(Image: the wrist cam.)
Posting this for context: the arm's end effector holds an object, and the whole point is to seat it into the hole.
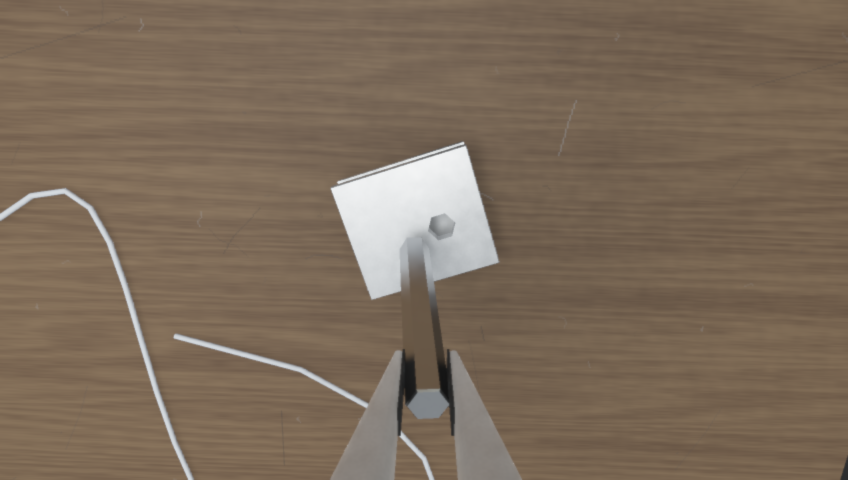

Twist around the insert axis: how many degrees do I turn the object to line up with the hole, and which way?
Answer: 17°, counterclockwise
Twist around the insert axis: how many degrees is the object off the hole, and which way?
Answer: 17°, clockwise
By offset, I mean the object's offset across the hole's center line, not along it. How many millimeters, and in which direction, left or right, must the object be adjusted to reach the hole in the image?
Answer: 11.0 mm, right
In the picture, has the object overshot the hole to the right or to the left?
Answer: It has overshot to the left.
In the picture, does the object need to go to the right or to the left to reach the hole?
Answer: It needs to go to the right.
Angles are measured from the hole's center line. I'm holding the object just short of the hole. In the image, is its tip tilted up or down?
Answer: Up
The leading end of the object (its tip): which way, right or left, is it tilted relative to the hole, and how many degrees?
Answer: Left, 4°
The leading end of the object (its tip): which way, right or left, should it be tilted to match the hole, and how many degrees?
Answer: Right, 4°
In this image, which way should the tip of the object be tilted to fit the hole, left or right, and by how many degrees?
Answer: Right, 4 degrees
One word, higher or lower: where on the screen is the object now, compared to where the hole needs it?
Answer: lower
